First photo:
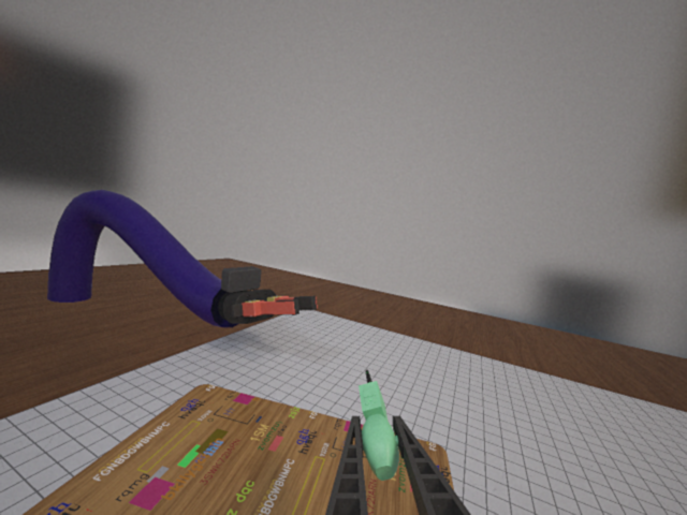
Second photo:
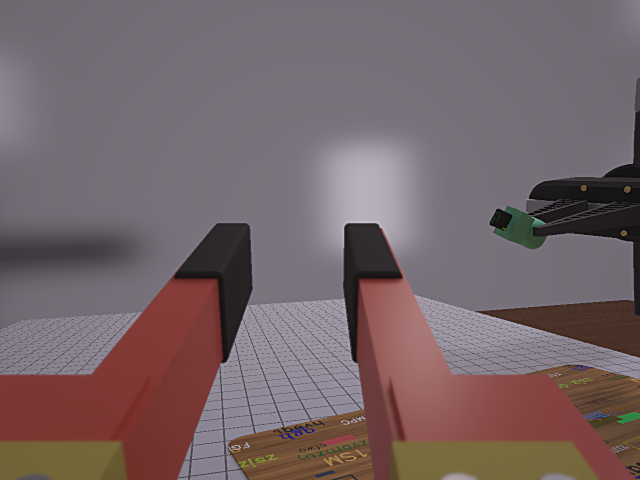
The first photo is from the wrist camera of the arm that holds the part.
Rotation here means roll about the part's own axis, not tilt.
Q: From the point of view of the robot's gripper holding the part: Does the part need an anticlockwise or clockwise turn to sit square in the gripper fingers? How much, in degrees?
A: clockwise, 17.4°

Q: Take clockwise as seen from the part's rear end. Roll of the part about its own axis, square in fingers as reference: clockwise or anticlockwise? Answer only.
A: anticlockwise

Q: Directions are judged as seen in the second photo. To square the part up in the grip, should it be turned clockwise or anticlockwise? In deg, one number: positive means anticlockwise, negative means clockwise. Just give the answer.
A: 17.4

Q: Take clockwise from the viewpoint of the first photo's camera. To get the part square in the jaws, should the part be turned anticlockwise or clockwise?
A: clockwise
